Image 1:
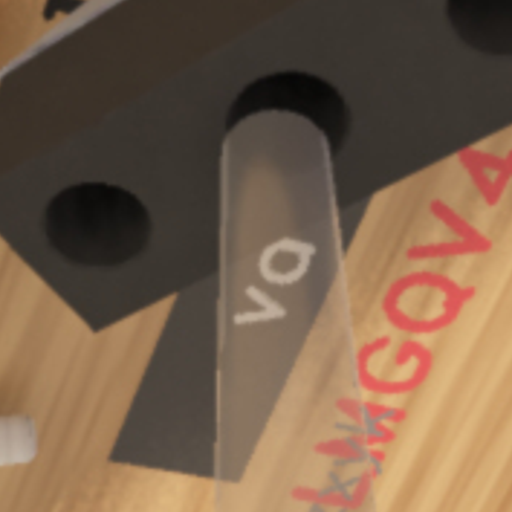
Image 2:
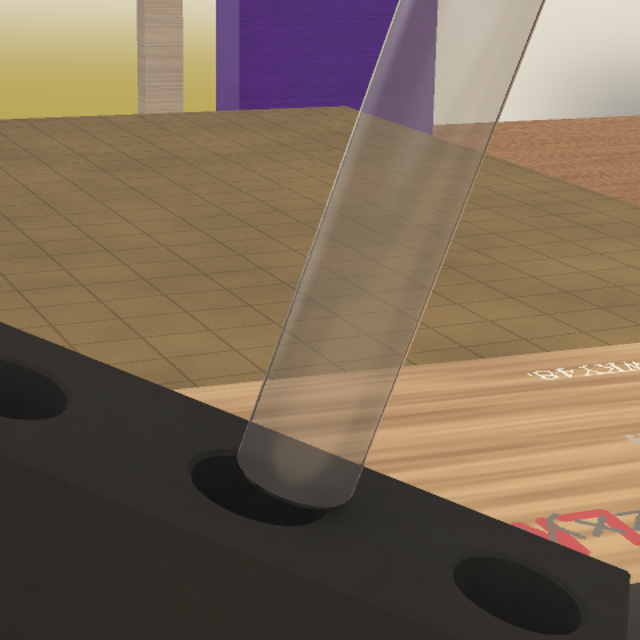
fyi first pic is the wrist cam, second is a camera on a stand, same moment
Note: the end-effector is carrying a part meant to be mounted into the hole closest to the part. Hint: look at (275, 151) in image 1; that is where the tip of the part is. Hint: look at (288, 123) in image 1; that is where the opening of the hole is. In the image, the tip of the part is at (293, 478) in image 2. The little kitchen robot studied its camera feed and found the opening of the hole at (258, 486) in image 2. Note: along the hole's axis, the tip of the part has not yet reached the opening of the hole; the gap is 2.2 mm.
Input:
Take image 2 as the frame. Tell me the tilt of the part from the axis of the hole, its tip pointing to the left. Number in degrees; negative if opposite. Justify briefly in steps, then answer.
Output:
Tip at (293, 478)
50 mm back along its center line: (412, 160)
If it were straight, that would be at (408, 156)
The difference has a component of 4.8 px to the right
At about 7.5 px/mm, that's 4.8 / 7.5 = 0.6 mm
Its tail end leans asin(0.6 / 50) = 1° that way, so its tip points to the left
Answer: 1
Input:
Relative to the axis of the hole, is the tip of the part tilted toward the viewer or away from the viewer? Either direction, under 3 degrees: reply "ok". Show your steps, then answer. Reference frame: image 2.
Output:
Tip at (293, 478)
50 mm back along its center line: (412, 160)
If it were straight, that would be at (408, 156)
The difference has a component of 1.7 px toward the viewer
At about 1.61 px/mm, that's 1.7 / 1.61 = 1.1 mm
Its tail end leans asin(1.1 / 50) = 1° that way, so its tip points away from the viewer
Answer: ok
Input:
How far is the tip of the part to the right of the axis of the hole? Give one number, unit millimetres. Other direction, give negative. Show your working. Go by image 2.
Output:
Tip at (293, 478), hole at (258, 486)
Gap along the axis ≈ 2.2 mm
Pushed straight in, it lands at (288, 491)
Its miss has a component of 30.6 px to the right
Scale that way ≈ 6.97 px/mm
Offset = 30.6 / 6.97 = 4.4 mm
Answer: 4.4
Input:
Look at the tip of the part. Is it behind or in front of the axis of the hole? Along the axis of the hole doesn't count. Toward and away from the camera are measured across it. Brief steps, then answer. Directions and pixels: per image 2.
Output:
Image 2: tip at (293, 478), hole at (258, 486)
Image 1: tip at (275, 151), hole at (288, 123)
Let g be the gap along the axis, d the offset away from image 2's camera, and s the offset to the right in image 2
s ≈ 4.4 mm
In image 2 it looks 2.7 mm out along the axis: 0.9 g + 0.44 d = 2.7
In image 1 it looks -2.8 mm across the axis (right is positive): 0.53 d - 0.85 s = -2.8
Solving: g = 2.1 mm, d = 1.8 mm
Answer: Behind
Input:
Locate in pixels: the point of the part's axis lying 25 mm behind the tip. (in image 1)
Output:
(280, 249)
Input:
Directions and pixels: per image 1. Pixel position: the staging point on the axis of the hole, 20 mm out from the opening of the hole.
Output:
(297, 197)
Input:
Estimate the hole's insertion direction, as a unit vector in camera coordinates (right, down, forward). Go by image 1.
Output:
[0.06, -0.52, 0.85]
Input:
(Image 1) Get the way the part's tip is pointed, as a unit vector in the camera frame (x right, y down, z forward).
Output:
[0.08, -0.51, 0.86]
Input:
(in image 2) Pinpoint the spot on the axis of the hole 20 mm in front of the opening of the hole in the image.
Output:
(301, 363)
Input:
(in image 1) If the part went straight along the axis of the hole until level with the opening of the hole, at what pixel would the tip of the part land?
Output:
(274, 144)
